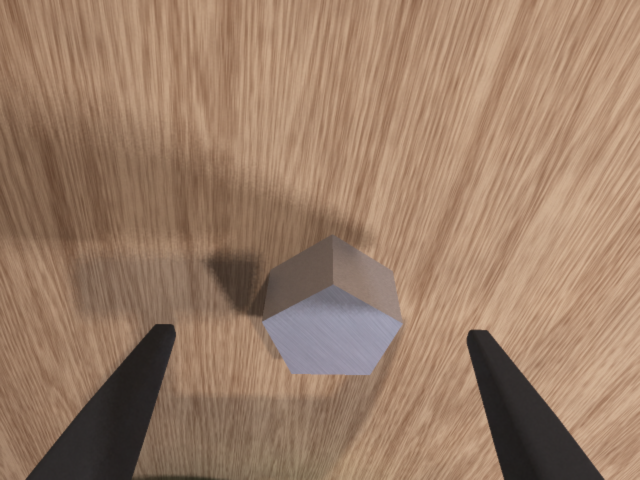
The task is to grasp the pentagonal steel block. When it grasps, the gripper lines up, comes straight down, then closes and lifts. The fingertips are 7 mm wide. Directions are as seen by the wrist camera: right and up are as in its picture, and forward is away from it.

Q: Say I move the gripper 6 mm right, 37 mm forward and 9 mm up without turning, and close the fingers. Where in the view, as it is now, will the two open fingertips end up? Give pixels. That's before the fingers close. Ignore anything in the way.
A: (216, 292) and (451, 297)

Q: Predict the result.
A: It's held firmly, and lifts cleanly.

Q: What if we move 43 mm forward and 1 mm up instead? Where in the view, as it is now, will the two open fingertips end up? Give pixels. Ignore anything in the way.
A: (207, 307) and (434, 312)

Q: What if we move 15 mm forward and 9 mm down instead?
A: (188, 344) and (453, 349)

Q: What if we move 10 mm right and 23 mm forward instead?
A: (220, 317) and (473, 322)

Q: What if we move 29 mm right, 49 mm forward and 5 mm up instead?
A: (271, 296) and (492, 300)

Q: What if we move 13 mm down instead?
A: (175, 365) and (467, 371)
